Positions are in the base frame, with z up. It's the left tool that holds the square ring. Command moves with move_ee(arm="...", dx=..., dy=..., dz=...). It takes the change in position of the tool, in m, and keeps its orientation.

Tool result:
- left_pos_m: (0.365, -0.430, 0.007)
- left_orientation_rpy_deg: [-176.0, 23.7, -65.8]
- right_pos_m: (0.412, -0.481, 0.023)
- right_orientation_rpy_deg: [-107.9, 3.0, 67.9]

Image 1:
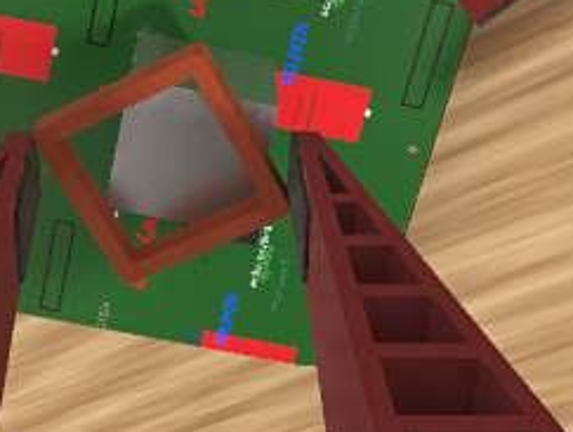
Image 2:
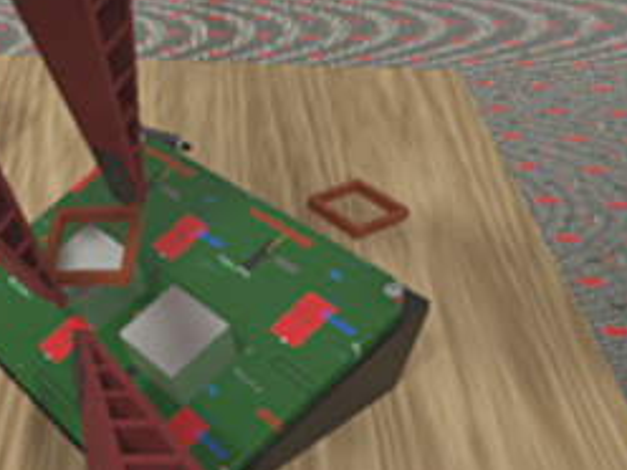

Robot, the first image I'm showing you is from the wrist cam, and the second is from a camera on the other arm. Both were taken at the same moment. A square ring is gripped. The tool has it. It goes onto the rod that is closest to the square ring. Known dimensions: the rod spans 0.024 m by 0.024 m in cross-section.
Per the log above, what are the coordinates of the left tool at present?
(0.365, -0.430, 0.007)
